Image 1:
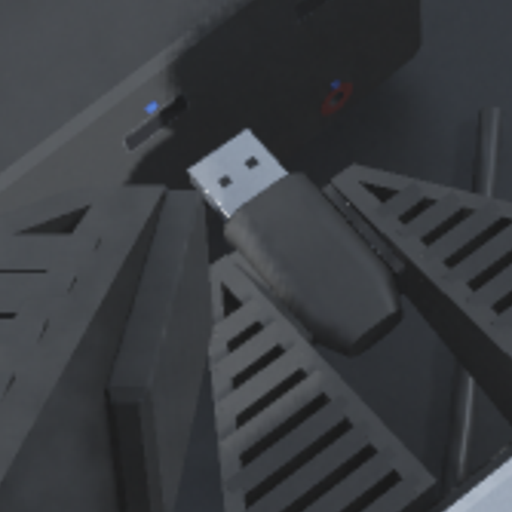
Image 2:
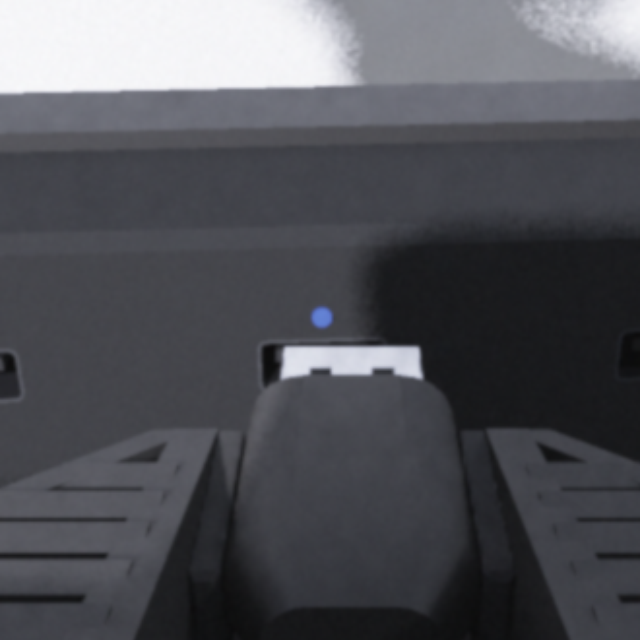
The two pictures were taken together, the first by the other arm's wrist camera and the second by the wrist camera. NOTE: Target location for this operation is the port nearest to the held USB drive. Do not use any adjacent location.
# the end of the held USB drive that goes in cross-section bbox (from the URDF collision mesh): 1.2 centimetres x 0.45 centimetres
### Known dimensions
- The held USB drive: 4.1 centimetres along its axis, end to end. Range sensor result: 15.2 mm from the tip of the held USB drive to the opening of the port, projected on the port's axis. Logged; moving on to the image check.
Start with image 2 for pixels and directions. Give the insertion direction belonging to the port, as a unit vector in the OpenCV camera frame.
[-0.06, -0.52, 0.85]
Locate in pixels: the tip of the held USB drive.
(351, 369)
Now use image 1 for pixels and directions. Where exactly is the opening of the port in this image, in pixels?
(156, 122)
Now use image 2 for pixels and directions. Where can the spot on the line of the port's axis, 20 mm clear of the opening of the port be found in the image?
(332, 459)
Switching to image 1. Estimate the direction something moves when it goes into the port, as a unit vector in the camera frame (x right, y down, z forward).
[-0.68, -0.66, 0.30]
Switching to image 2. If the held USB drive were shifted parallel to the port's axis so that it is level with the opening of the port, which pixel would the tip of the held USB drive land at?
(342, 305)
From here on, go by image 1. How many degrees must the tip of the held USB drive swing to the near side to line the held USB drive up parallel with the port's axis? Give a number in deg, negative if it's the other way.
+1.6
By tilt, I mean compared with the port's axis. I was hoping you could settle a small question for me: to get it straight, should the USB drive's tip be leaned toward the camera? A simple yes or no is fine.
Yes
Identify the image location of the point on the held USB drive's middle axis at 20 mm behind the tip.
(294, 240)
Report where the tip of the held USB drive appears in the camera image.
(219, 154)
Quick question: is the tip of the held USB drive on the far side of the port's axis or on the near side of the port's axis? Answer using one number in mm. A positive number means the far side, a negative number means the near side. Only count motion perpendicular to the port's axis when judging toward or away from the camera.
-6
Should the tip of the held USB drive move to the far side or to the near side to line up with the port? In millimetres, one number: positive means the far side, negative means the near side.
+6
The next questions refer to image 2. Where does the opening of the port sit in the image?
(323, 365)
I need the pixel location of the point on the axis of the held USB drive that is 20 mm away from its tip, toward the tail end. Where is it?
(351, 479)
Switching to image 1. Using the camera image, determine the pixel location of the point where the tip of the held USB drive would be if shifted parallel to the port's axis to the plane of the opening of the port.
(159, 95)
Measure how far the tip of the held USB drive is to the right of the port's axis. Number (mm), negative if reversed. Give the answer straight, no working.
+4
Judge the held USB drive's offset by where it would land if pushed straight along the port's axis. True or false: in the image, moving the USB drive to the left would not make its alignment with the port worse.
True
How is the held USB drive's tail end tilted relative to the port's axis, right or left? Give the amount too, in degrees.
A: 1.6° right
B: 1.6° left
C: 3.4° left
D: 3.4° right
C
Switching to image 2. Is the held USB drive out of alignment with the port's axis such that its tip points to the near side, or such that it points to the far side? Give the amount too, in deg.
Far side, 1.1°
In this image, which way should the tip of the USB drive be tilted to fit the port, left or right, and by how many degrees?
Left, 3.6 degrees
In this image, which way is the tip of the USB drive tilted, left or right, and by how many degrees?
Right, 3.6 degrees
